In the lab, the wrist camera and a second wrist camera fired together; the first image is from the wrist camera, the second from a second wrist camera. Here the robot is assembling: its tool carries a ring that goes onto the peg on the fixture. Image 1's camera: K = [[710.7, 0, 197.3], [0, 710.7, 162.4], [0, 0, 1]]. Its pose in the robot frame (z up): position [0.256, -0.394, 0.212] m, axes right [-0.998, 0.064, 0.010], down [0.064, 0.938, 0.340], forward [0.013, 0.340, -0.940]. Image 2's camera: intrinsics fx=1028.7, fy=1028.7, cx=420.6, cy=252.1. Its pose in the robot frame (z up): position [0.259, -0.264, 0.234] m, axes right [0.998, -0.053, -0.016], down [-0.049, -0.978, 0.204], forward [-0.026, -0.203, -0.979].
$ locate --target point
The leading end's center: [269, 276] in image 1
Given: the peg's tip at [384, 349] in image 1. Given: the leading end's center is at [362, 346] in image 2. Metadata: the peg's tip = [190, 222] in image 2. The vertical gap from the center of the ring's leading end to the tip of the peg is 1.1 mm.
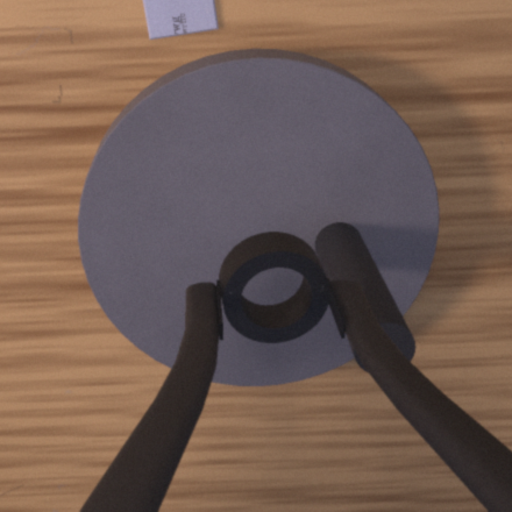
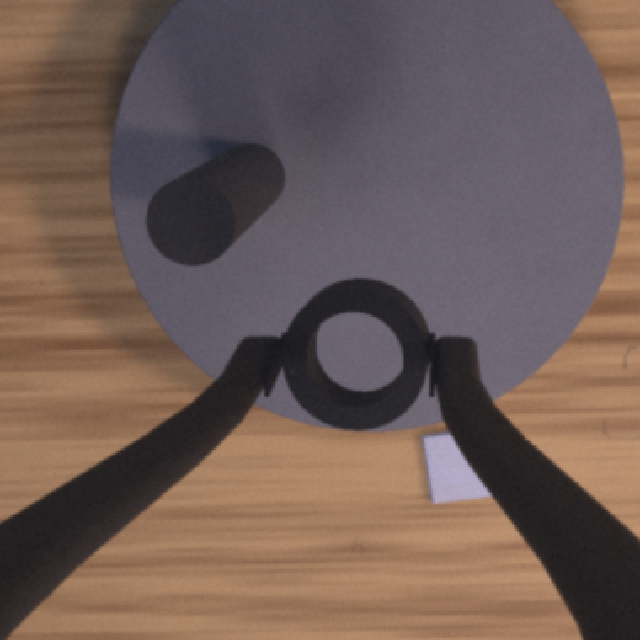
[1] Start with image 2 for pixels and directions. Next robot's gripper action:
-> Swing the ring's rear end 4° right and 3° down in the image, pivoting on its leading end. Move the ring 28 mm left and 21 mm up in the image. Then slide it straight on.
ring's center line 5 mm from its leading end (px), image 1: [273, 288]
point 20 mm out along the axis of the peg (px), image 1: [408, 404]
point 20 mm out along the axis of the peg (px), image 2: [158, 246]
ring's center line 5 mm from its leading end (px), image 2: [357, 353]
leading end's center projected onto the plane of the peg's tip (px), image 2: [362, 344]
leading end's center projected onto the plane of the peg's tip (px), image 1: [269, 274]
